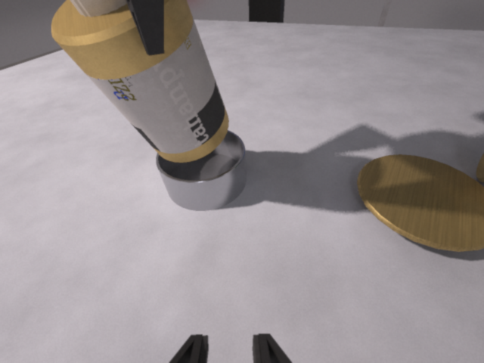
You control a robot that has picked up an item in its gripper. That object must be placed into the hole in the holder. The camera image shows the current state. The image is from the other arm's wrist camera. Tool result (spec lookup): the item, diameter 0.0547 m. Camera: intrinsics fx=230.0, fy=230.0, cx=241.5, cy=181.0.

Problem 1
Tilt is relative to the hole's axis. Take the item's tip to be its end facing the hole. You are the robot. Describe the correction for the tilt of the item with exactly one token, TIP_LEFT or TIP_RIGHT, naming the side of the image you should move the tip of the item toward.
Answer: TIP_LEFT

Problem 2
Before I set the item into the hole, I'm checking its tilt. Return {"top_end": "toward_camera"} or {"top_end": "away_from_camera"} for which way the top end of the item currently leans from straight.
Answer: {"top_end": "toward_camera"}

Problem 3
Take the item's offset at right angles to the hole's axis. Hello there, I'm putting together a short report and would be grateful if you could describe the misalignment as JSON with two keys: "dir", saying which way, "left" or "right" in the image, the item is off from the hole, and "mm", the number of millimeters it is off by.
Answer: {"dir": "left", "mm": 3}

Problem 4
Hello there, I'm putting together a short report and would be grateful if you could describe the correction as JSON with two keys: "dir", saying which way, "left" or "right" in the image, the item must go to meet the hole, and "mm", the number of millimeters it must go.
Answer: {"dir": "right", "mm": 3}
